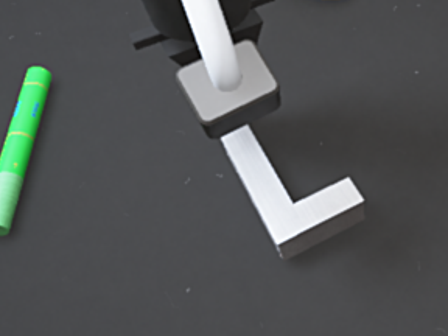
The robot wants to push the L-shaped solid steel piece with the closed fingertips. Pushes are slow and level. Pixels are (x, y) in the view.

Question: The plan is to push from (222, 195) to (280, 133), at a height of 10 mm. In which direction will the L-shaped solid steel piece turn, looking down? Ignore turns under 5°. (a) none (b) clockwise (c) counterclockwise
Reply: b
